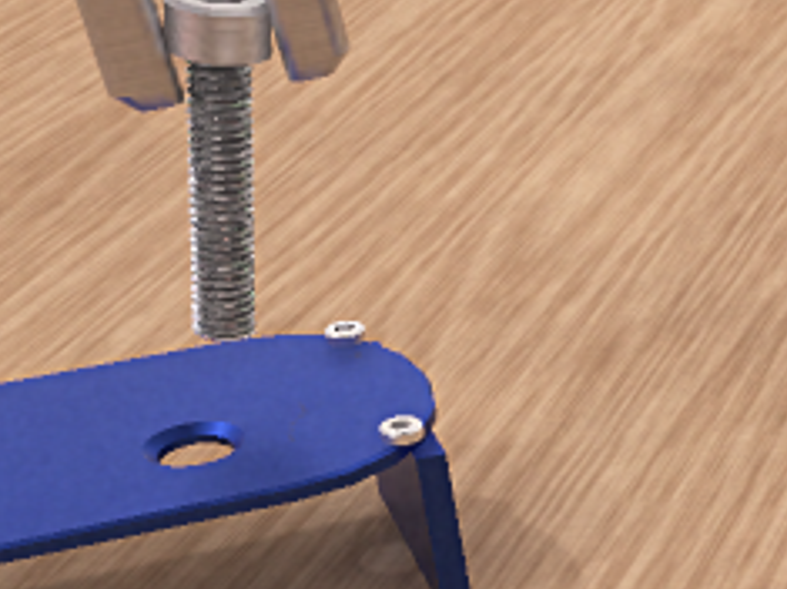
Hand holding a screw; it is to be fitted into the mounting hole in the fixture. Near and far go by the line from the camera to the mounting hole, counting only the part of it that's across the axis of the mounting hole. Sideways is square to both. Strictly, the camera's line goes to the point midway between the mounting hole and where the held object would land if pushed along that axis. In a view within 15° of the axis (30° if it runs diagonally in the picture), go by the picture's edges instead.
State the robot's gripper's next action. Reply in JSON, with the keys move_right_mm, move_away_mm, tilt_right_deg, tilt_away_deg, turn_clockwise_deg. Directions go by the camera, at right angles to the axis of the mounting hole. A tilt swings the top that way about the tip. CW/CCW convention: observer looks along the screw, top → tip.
{"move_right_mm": -5.1, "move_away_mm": -7.4, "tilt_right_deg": -11, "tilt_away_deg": 0, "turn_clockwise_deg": 0}

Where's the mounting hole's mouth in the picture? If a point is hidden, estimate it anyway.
(193, 443)

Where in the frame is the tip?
(224, 331)

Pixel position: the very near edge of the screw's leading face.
(227, 343)

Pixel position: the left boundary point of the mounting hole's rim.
(155, 449)

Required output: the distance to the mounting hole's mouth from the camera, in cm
25.3 cm

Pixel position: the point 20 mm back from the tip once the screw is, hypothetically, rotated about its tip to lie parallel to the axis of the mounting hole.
(178, 132)

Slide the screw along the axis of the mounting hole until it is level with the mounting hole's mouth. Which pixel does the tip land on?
(240, 403)

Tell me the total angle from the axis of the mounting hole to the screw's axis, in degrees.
11
